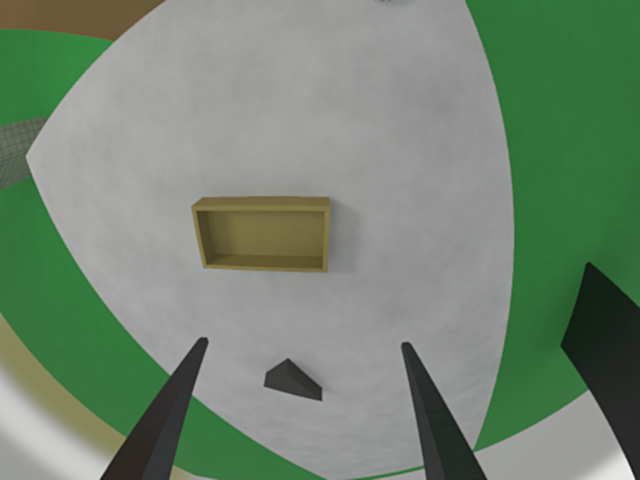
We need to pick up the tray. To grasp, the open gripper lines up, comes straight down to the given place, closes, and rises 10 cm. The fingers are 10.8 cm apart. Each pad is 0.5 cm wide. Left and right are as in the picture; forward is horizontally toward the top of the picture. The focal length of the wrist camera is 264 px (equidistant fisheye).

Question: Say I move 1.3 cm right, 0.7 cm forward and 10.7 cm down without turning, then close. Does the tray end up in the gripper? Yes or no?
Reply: Yes
